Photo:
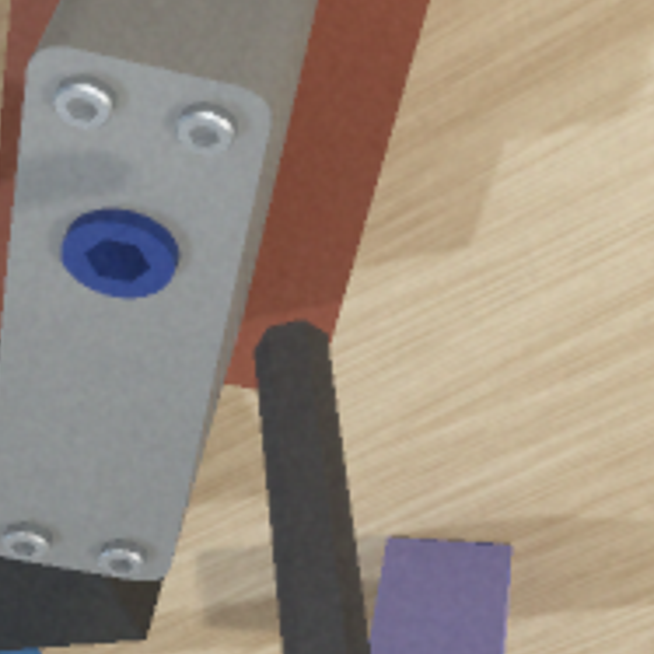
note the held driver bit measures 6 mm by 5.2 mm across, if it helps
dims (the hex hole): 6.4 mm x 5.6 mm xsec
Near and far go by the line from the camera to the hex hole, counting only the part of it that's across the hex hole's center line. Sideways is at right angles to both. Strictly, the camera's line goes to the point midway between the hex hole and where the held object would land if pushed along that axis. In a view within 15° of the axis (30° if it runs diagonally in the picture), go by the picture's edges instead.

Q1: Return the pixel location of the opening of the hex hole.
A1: (117, 261)

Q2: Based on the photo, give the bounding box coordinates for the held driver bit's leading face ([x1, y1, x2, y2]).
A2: [254, 316, 325, 358]

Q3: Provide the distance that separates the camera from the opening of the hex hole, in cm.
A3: 16.7 cm

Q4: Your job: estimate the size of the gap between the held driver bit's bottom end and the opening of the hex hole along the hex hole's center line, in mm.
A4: 18.8

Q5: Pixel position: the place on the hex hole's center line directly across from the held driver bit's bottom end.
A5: (54, 426)

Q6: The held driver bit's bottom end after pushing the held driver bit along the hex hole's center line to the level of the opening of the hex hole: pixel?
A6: (332, 173)

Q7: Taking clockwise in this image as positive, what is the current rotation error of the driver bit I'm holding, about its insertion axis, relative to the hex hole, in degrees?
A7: -17°

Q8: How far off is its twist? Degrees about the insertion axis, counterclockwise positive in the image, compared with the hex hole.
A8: +17

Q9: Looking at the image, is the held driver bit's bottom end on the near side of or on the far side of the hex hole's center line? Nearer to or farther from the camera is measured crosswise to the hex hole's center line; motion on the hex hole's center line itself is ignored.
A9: near side

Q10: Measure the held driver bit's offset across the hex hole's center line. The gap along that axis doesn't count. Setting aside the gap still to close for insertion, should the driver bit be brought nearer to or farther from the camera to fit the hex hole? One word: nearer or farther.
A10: farther

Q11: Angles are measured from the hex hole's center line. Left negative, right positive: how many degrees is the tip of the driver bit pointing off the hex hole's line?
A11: -17°

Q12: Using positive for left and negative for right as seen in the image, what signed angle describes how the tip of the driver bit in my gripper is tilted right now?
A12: 17°
